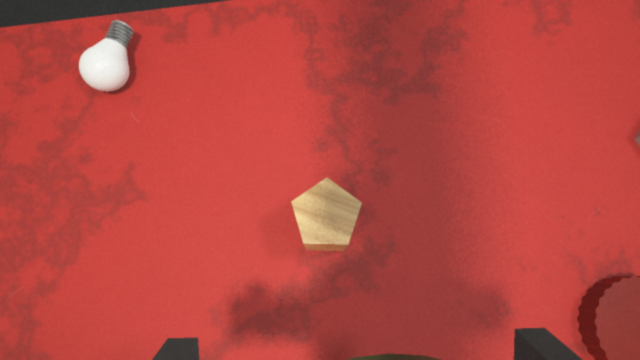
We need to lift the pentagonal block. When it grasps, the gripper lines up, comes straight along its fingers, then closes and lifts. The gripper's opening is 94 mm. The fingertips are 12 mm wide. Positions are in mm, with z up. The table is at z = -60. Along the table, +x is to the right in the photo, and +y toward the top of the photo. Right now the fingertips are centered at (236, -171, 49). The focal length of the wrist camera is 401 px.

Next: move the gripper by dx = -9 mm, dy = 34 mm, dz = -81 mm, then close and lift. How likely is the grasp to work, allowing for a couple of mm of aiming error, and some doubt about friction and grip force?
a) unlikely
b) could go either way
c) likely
b

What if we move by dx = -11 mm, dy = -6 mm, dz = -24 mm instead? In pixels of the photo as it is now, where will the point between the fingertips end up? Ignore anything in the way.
(320, 356)
